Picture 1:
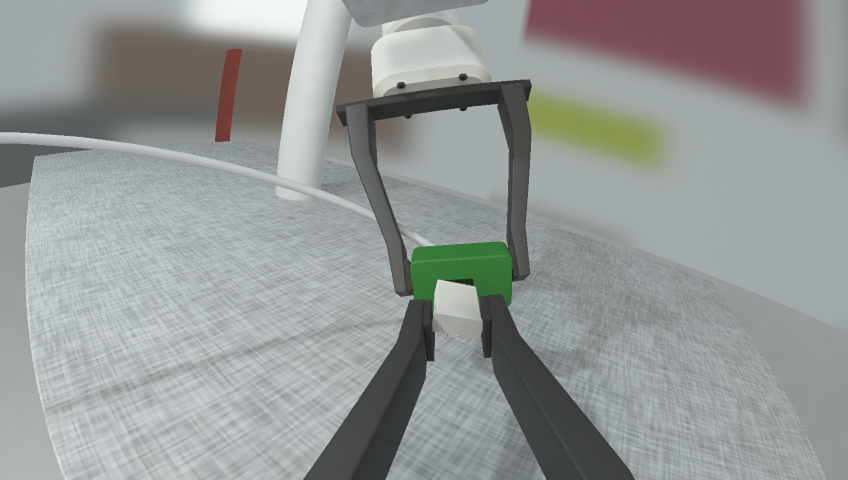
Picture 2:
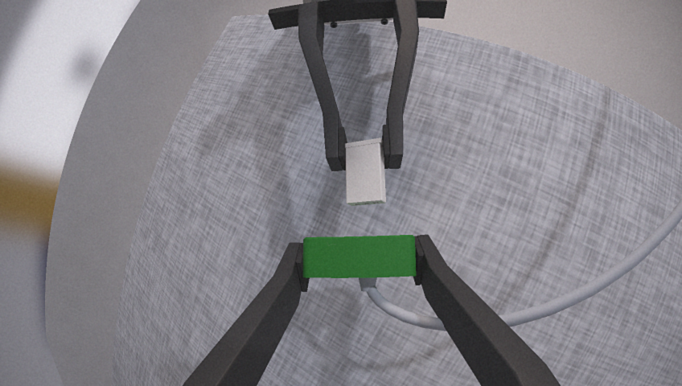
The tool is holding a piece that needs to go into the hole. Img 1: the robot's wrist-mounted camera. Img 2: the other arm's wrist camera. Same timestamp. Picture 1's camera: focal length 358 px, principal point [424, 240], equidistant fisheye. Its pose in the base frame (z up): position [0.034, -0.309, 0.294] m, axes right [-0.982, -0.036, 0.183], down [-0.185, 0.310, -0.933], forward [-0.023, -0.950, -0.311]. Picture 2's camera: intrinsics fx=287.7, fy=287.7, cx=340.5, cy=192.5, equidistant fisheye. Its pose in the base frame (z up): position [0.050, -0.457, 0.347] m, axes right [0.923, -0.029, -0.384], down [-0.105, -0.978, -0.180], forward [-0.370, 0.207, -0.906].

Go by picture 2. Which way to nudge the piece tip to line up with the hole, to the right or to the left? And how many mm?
0.0 mm

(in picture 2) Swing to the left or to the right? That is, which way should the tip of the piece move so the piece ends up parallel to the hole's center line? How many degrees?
0°

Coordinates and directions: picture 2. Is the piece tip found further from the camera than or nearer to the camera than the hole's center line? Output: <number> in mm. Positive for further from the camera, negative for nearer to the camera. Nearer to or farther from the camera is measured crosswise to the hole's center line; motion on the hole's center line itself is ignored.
-6.4

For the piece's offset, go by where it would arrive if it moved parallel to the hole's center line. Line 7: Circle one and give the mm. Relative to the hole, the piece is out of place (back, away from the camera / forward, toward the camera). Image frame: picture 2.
Forward, toward the camera, 6.4 mm

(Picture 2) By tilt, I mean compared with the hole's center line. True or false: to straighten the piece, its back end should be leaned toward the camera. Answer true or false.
false

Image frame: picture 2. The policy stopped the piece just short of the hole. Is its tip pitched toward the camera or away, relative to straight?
Its tip is pitched away from the camera.

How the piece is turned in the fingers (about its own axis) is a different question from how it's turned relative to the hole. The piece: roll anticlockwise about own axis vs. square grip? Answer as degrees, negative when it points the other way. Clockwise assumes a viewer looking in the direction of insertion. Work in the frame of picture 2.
-16

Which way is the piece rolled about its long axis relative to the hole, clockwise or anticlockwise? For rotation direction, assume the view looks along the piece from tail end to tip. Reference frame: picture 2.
Clockwise
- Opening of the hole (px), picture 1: [455, 286]
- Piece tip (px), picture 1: [455, 290]
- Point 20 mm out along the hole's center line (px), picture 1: [456, 311]
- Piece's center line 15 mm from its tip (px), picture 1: [456, 309]
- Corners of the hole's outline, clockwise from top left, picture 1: [436, 280], [473, 278], [473, 292], [437, 294]
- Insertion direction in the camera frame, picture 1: [0.05, -0.37, 0.93]
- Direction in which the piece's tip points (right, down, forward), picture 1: [0.05, -0.32, 0.95]
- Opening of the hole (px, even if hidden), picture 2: [367, 239]
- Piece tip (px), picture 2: [366, 203]
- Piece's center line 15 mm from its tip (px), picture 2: [365, 168]
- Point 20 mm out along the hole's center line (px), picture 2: [366, 194]
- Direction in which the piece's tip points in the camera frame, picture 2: [0.01, 0.98, -0.22]
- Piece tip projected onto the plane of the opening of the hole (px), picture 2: [367, 237]
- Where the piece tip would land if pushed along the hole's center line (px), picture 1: [454, 273]

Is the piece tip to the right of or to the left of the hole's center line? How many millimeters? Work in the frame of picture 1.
Left, 0.1 mm
